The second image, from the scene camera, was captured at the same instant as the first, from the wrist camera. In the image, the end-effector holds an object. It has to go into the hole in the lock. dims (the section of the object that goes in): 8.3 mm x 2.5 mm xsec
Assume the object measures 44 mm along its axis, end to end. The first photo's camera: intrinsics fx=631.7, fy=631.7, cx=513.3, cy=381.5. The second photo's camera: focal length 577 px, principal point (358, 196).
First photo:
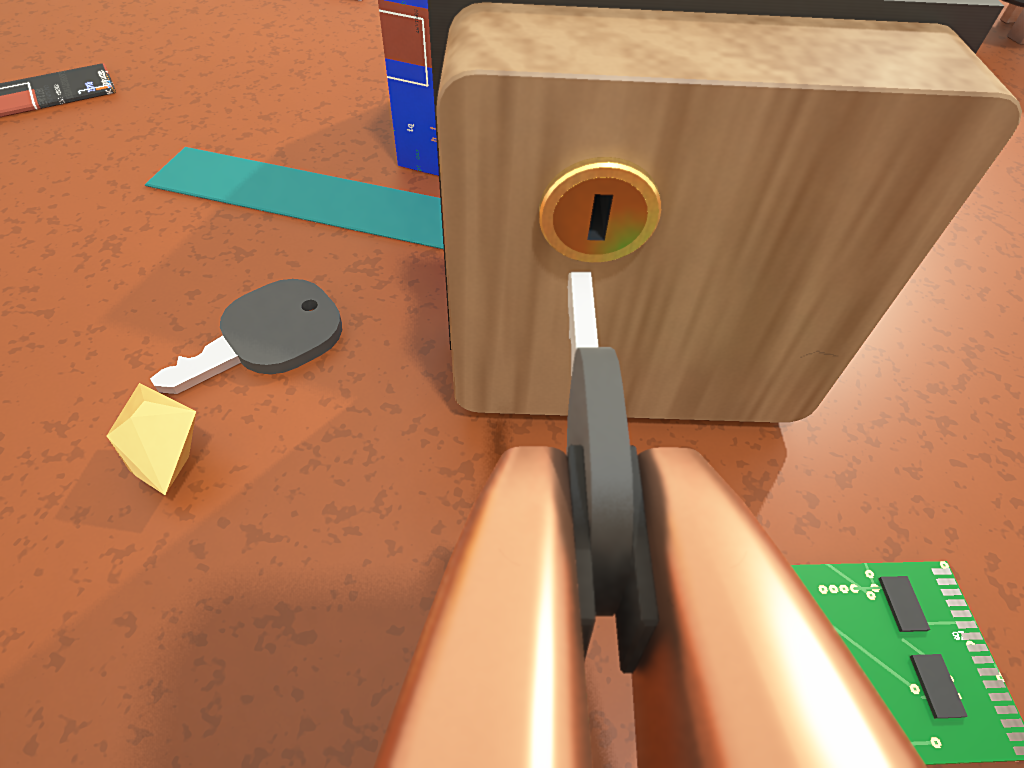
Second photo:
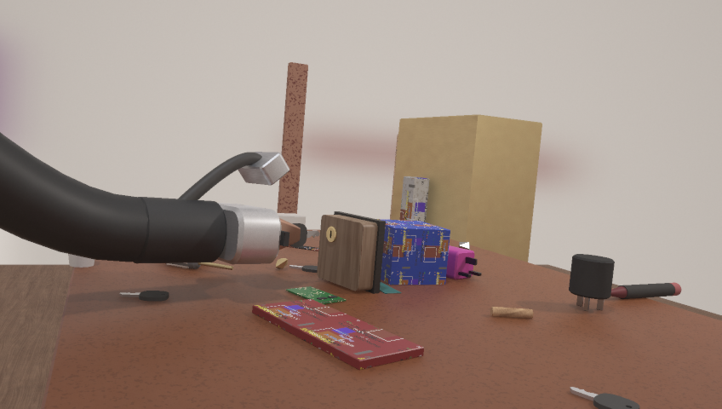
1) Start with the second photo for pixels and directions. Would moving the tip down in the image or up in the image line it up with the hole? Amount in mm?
Down, 0.5 mm
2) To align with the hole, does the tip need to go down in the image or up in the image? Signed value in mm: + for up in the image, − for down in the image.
-0.5
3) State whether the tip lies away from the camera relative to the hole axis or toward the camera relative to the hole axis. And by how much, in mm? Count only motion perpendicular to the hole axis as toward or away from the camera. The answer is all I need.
Away, 4.0 mm
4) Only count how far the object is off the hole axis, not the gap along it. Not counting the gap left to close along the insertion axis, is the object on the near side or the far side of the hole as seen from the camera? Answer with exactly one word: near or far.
far
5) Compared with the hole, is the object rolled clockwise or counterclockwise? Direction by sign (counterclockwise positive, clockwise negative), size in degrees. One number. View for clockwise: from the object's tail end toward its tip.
+2
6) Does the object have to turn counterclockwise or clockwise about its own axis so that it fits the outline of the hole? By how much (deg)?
Clockwise, 2 degrees
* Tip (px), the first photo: (577, 280)
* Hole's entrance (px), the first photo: (599, 218)
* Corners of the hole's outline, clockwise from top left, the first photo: (594, 193), (613, 194), (604, 240), (587, 239)
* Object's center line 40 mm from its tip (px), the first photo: (599, 559)
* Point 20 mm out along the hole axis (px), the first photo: (610, 313)
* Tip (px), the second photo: (319, 234)
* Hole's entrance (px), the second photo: (330, 234)
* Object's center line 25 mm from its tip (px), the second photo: (301, 234)
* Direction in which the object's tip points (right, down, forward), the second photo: [0.77, 0.01, 0.64]
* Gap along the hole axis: 13.6 mm
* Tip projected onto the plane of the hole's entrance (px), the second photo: (328, 233)
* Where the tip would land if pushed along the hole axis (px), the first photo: (573, 218)
